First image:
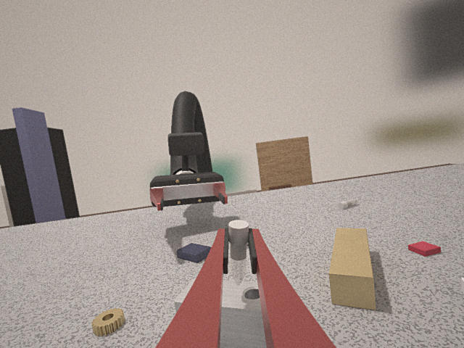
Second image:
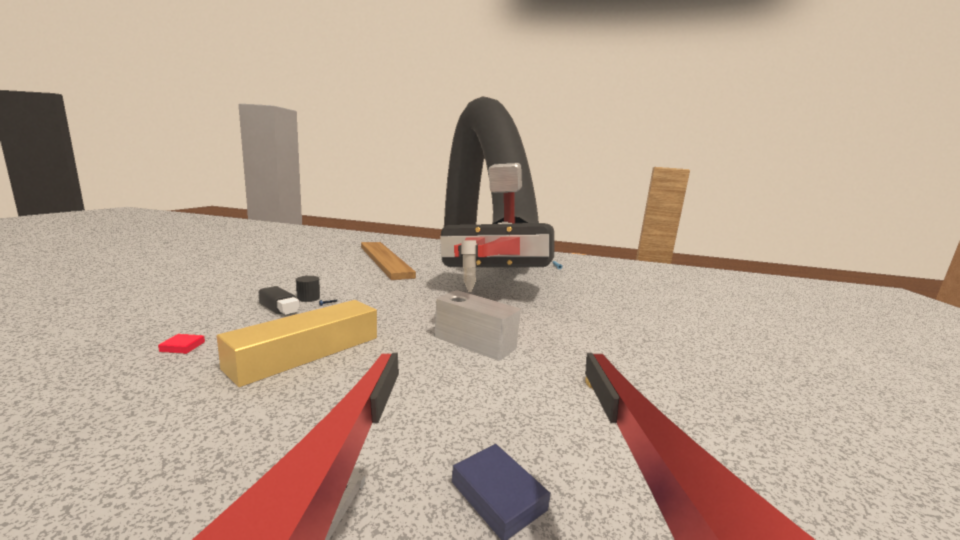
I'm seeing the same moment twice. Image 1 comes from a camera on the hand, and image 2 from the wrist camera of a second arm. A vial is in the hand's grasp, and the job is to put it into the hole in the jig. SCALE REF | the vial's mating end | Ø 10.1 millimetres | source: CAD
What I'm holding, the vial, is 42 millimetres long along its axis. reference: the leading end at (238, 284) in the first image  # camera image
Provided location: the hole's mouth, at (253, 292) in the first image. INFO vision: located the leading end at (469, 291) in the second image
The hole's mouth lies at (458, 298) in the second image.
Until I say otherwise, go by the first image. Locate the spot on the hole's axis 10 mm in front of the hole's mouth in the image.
(251, 278)
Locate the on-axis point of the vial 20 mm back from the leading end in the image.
(238, 256)
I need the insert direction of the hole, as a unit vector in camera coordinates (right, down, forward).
[0.13, 0.99, 0.10]
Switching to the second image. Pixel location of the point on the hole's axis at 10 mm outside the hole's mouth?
(458, 287)
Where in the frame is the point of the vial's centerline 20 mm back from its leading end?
(469, 267)
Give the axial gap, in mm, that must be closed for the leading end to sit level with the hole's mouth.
7 mm
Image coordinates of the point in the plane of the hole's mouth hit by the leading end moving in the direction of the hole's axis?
(469, 299)
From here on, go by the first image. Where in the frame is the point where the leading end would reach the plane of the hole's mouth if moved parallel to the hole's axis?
(239, 295)
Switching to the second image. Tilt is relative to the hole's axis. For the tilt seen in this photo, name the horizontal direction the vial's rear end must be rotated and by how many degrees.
Right, 5°
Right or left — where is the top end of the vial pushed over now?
It is pushed over to the left.
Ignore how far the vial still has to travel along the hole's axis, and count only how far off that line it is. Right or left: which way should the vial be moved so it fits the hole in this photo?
left
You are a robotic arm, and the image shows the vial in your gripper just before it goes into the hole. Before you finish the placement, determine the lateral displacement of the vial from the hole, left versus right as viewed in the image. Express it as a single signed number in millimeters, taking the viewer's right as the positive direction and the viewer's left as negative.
+9 mm
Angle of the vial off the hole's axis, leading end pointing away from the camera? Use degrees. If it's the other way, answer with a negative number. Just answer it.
-10
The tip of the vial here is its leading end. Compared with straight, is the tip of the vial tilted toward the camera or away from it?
The tip is tilted 10° toward the camera.
